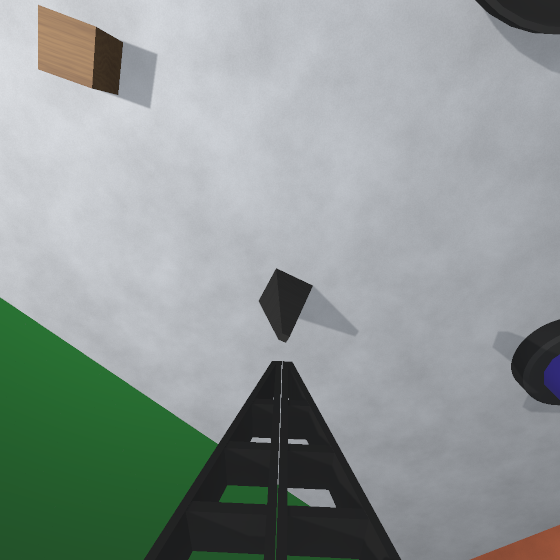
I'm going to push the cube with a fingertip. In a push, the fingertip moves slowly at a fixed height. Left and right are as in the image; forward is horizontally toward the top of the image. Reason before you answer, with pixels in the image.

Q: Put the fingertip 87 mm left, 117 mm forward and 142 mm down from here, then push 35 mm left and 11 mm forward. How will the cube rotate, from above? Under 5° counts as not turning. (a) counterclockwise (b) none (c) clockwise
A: Center of mass: [82, 55]
Path: [141, 52] to [78, 29]
Looking along the push, its line passes 12 mm right of the center of mass.
Pushing on the right turns it counterclockwise.
Answer: a
